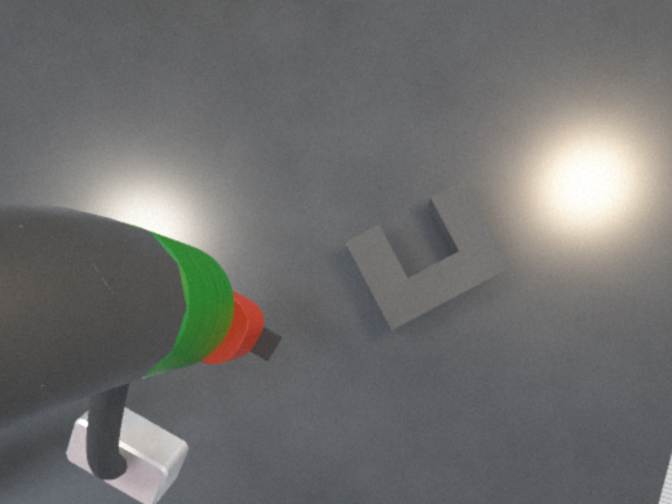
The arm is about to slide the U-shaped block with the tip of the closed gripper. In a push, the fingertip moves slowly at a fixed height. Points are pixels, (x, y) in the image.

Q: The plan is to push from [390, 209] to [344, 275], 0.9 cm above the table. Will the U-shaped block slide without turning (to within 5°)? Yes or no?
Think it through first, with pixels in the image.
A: In the image, it goes mostly down.
The center of mass is at [429, 262].
The push's line passes left of the center of mass.
Pushing down, left of the center of mass, turns it counterclockwise.
Answer: No
